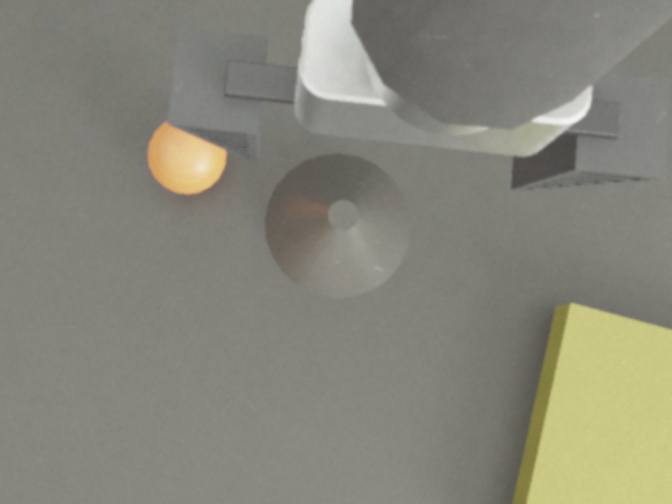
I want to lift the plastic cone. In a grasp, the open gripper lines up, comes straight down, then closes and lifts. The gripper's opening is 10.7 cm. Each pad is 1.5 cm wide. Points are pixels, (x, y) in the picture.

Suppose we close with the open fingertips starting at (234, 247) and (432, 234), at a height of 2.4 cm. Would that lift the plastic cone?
No.
